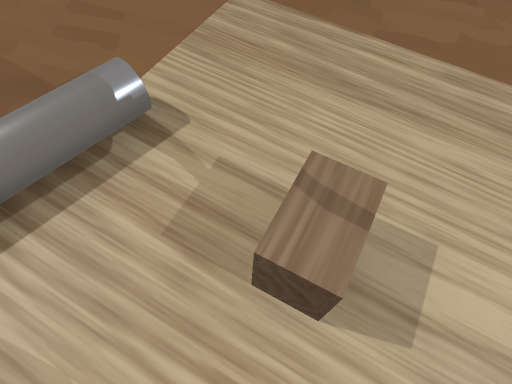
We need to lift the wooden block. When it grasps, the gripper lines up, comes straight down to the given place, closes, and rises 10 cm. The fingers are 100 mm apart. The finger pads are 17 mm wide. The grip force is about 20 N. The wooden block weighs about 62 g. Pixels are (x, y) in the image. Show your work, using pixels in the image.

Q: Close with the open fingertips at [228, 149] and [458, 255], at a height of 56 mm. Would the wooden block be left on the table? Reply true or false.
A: Way in: clear.
Between the pads: nothing. They close 9 mm short of it.
Answer: true
